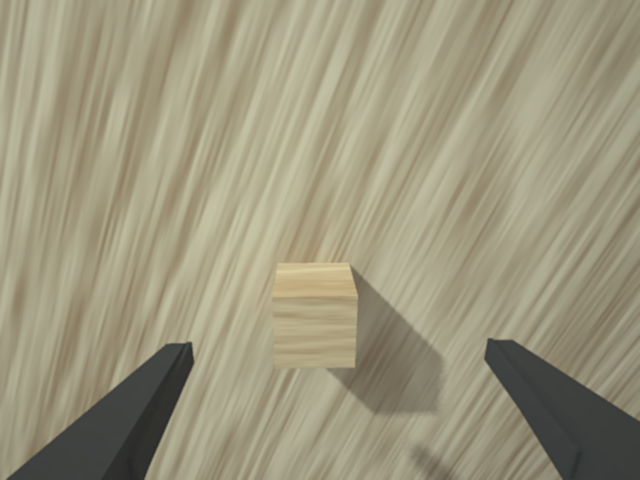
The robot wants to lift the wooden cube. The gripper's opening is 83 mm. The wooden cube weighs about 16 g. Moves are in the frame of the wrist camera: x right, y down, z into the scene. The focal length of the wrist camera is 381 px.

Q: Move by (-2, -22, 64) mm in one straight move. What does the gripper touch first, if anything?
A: The table

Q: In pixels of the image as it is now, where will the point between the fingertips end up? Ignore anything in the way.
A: (328, 259)
